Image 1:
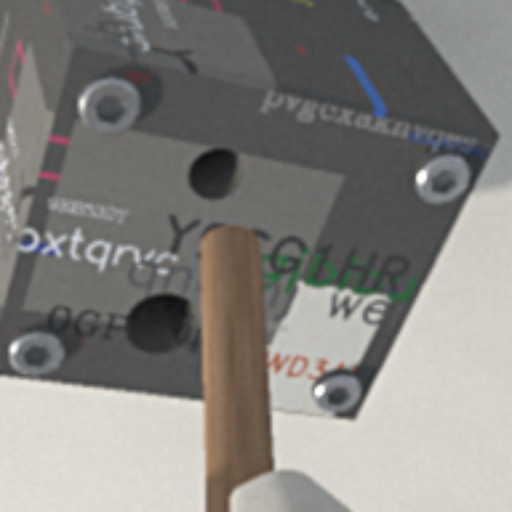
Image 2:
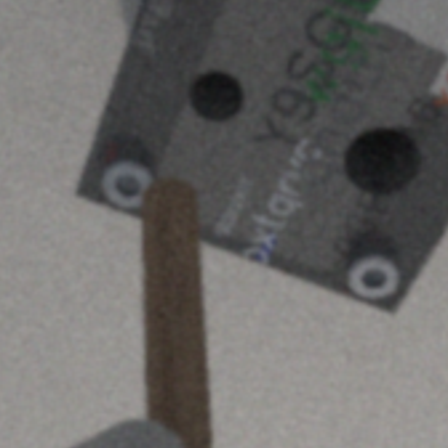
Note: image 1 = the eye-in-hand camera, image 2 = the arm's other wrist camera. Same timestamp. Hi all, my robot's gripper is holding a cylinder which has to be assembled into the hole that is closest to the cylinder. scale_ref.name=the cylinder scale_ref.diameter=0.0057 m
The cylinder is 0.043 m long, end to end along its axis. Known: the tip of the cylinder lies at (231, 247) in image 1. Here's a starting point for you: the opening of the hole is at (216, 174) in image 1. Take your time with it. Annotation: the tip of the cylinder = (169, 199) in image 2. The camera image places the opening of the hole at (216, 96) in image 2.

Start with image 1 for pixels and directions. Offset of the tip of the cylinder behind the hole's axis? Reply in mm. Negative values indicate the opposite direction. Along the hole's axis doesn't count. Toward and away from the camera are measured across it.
-3.5
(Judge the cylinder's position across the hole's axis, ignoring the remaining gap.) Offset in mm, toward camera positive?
3.5 mm
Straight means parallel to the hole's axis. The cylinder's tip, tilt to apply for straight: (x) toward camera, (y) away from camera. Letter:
y
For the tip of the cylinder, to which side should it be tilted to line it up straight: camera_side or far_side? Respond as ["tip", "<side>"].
["tip", "far_side"]
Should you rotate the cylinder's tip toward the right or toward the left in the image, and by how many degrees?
Toward the left, 13°
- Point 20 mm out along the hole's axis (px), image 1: (261, 283)
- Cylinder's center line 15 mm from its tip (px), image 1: (235, 367)
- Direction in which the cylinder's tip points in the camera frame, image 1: [-0.04, -0.80, 0.60]
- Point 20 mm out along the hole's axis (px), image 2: (196, 191)
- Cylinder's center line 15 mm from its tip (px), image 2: (174, 310)
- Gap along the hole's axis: 17.8 mm
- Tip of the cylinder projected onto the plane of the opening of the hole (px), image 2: (189, 115)
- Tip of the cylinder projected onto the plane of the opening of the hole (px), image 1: (193, 152)
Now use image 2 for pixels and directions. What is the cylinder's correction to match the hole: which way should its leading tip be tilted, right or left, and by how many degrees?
Right, 11 degrees
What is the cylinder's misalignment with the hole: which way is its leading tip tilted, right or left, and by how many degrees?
Left, 11 degrees
